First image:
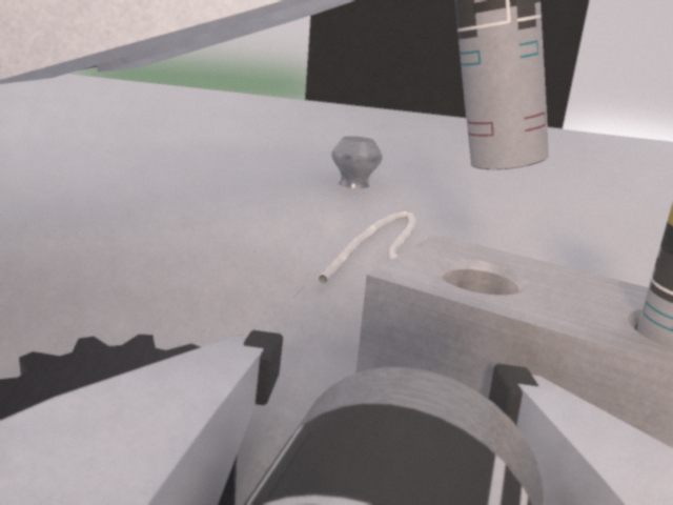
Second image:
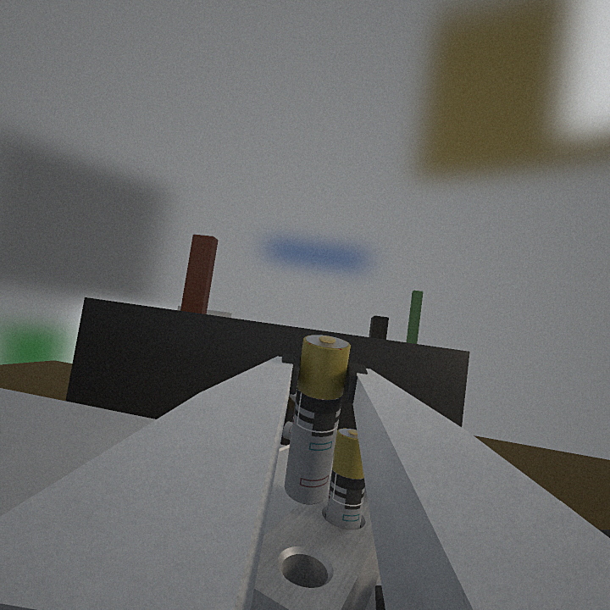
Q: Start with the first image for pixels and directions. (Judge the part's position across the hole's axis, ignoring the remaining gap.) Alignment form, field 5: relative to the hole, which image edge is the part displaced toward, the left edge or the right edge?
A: Right edge
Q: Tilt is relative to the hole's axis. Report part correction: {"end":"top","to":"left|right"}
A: {"end":"top","to":"right"}
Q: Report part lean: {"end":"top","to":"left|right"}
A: {"end":"top","to":"left"}
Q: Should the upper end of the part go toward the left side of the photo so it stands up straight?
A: No
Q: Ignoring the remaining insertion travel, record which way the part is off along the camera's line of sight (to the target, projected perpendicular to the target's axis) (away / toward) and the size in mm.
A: Away, 4 mm
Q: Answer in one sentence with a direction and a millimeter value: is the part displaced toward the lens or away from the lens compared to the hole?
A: It is displaced 4 mm away from the lens.
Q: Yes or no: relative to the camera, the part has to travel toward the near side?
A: Yes
